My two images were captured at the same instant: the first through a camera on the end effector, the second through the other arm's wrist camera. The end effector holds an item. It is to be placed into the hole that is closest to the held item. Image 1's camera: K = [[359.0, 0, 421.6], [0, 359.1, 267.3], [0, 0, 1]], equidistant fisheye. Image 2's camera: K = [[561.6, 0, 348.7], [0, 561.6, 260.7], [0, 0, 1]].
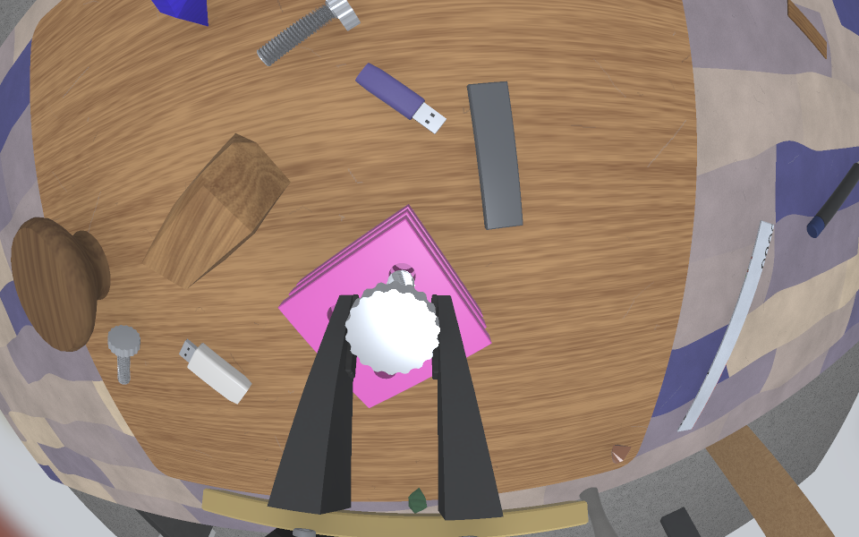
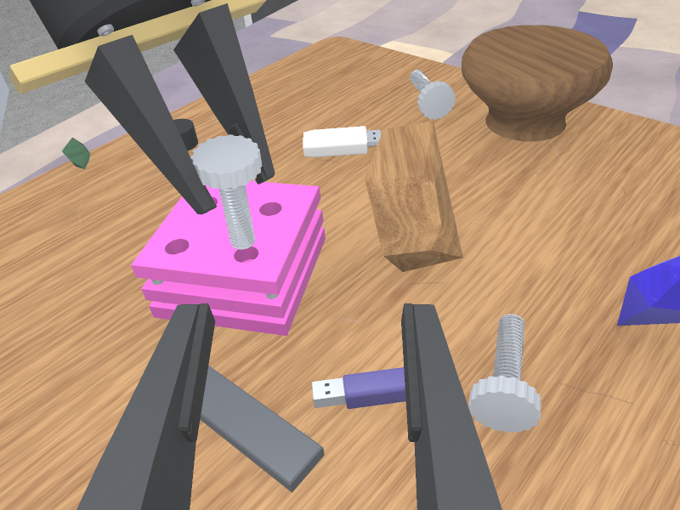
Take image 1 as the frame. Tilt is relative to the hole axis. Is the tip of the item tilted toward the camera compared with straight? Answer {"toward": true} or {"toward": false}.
{"toward": false}

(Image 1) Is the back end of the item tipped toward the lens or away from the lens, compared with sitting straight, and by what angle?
Toward the lens, 4°
